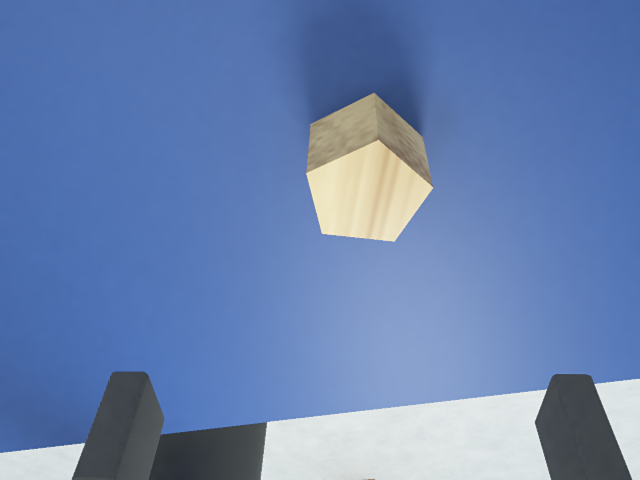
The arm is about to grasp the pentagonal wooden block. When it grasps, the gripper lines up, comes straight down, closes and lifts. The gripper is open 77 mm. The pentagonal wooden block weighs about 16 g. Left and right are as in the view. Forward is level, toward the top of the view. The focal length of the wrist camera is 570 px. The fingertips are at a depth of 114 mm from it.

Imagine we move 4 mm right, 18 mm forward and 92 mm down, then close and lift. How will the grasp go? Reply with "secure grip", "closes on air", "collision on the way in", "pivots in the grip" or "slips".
slips

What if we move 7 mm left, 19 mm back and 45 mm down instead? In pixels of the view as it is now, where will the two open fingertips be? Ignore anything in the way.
(185, 298) and (457, 298)

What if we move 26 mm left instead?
(31, 392) and (409, 395)

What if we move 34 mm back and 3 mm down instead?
(185, 466) and (503, 471)

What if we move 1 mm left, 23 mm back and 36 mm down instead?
(203, 334) and (483, 334)

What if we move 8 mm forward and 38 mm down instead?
(189, 243) and (508, 242)
